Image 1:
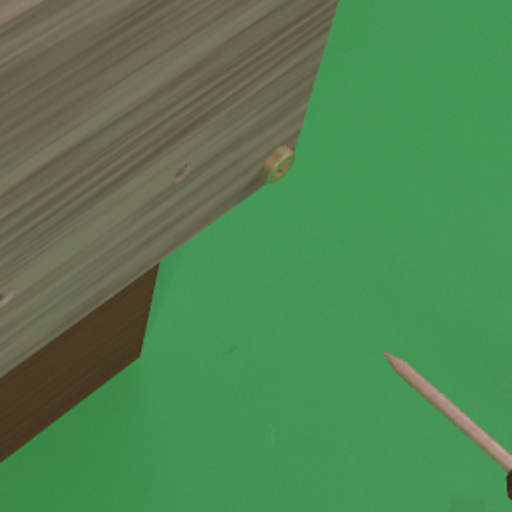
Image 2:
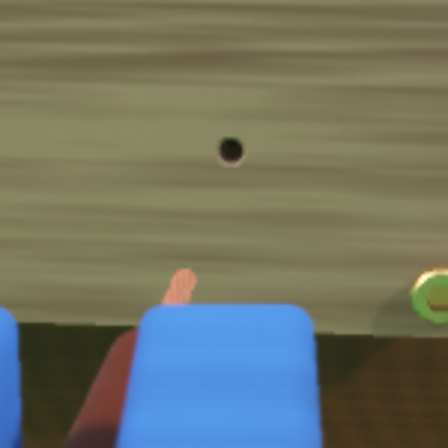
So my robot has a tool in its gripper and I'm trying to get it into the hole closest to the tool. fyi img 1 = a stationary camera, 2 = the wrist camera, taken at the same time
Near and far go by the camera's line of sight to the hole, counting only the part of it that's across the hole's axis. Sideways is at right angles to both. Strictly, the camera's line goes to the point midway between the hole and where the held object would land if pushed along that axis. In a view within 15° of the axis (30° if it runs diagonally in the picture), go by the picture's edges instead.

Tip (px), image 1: (383, 352)
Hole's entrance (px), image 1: (182, 173)
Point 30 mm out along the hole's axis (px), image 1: (339, 305)
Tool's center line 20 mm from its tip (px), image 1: (503, 458)
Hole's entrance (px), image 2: (231, 152)
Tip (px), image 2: (188, 269)
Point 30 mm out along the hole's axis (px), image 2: (211, 239)
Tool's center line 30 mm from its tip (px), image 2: (134, 402)
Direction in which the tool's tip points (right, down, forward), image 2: [0.08, -0.21, 0.97]
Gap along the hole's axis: 38.7 mm
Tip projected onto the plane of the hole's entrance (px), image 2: (219, 151)
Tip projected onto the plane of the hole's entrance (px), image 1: (176, 177)
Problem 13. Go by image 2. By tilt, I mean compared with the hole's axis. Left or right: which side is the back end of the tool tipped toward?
Left
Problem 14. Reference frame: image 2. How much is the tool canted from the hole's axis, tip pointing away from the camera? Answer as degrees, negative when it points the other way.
1
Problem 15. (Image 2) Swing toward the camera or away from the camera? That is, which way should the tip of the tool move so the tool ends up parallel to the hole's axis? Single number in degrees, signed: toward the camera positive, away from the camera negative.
1
